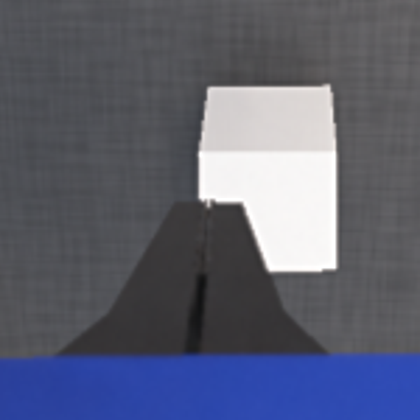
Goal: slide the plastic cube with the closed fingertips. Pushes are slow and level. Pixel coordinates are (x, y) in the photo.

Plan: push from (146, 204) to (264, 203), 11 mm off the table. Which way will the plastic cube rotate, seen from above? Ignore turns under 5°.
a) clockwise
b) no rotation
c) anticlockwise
c
